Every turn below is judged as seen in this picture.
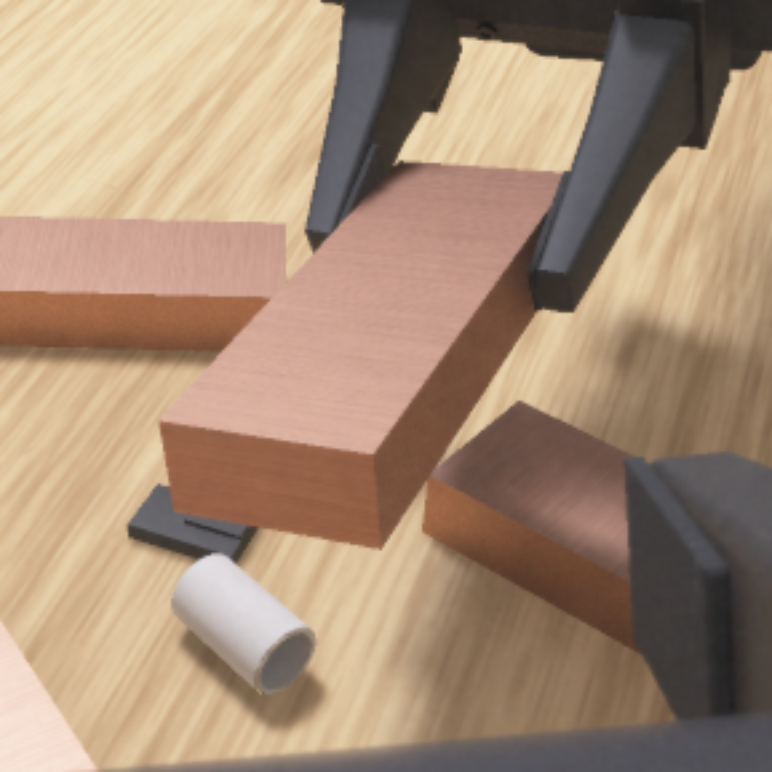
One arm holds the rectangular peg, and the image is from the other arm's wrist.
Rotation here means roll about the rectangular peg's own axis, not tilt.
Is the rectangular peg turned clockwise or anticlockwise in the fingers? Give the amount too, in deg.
anticlockwise, 4 degrees
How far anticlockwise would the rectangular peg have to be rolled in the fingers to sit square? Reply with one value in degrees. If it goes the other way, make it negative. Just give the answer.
-4
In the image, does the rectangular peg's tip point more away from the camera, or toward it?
toward
